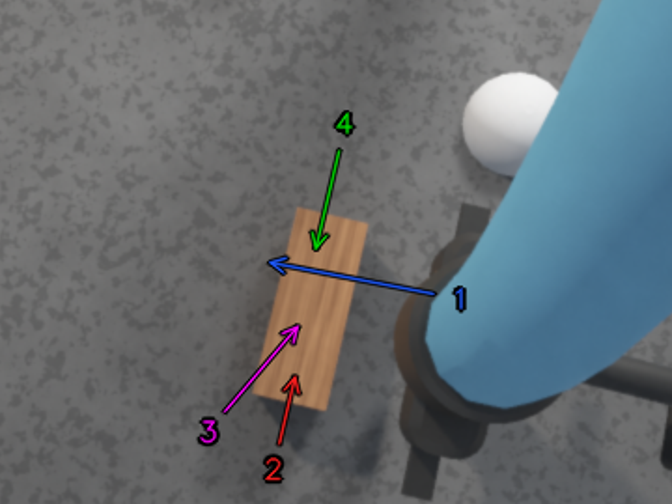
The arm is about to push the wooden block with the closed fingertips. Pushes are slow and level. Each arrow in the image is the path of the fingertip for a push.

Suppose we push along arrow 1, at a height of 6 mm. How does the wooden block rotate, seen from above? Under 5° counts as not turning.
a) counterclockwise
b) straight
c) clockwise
a
